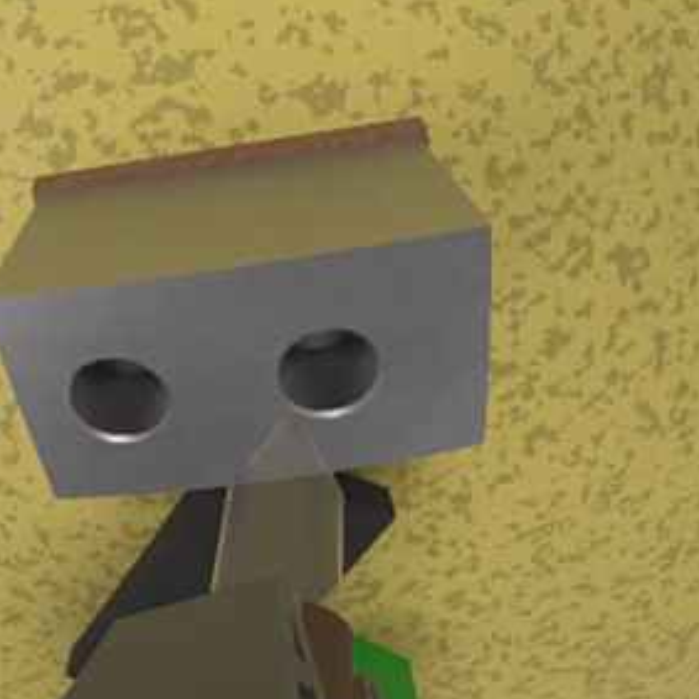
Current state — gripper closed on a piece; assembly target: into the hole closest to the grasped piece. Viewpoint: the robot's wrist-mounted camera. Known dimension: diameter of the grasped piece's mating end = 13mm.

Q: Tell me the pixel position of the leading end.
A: (290, 428)
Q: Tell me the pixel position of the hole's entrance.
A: (329, 374)
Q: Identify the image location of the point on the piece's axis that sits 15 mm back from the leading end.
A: (282, 521)
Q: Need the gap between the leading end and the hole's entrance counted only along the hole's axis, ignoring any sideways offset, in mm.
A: 12
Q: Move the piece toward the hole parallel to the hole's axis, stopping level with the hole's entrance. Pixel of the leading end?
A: (283, 372)
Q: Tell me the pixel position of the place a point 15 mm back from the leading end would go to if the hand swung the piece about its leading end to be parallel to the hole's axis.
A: (301, 516)
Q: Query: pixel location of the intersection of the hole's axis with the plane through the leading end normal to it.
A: (341, 431)
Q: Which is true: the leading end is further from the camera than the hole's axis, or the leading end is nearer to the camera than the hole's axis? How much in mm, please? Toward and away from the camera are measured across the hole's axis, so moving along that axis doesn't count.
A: 2 mm nearer
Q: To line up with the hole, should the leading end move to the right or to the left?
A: Right
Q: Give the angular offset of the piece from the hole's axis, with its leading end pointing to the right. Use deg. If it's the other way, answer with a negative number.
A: 8
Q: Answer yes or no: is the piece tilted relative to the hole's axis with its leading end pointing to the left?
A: No
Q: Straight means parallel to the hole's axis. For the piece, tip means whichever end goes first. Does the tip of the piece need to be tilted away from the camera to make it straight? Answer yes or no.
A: yes
